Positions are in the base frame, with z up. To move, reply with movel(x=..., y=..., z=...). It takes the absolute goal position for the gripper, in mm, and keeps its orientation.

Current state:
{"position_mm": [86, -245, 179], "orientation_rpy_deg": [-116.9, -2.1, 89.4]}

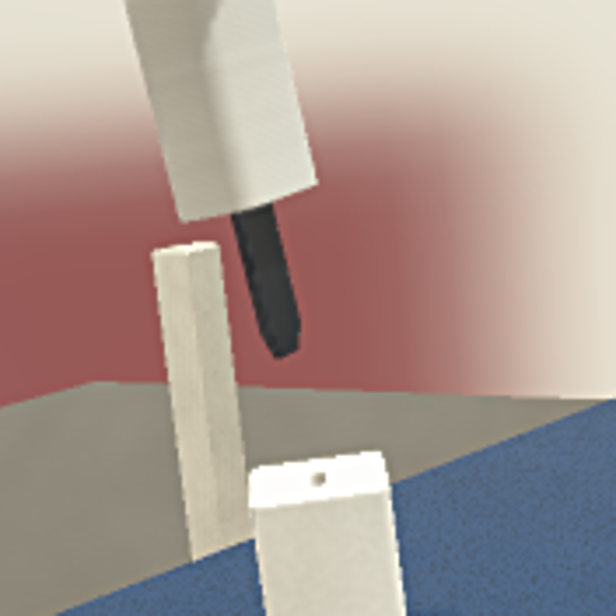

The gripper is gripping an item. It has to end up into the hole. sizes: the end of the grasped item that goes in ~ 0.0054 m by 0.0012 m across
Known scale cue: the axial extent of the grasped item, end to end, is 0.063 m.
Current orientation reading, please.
[-116.9, -2.1, 89.4]
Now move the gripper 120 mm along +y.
movel(x=86, y=-125, z=179)
